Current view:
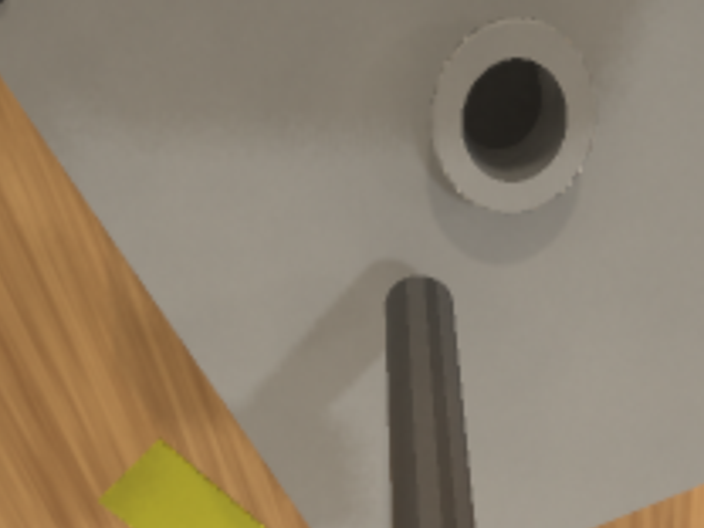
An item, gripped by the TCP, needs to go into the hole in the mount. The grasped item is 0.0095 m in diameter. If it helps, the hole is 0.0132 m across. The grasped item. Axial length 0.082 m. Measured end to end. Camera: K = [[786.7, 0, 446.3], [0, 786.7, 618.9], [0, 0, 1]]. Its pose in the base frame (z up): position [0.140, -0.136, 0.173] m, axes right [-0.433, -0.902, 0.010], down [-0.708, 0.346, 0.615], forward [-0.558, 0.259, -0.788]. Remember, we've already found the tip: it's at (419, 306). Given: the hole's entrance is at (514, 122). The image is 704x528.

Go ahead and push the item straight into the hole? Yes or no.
No. Tilt the item's tail end 3° left and 21° toward the top of the picture, pivoting on its tip. Move the item 12.3 mm right and 21.4 mm toward the top of the picture. Then guide it straight in.
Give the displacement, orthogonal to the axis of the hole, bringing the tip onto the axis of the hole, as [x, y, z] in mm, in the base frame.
[14.0, -20.3, 0.0]
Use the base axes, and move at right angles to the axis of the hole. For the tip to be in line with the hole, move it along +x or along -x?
+x
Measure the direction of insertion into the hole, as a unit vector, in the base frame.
[0.00, 0.00, -1.00]
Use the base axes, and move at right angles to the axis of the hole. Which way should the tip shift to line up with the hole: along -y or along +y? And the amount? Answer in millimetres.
-y, 20.3 mm
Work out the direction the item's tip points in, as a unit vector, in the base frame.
[0.35, -0.11, -0.93]
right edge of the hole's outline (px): (567, 122)
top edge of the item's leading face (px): (418, 275)
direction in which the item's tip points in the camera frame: [-0.06, -0.86, 0.51]
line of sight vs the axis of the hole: 7°
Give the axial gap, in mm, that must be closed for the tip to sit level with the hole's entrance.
Can't tell exactly when looking along the axis: about 0 to 10 mm. A look from the side would settle it.
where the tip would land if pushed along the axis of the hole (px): (419, 301)
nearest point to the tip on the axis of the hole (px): (515, 124)
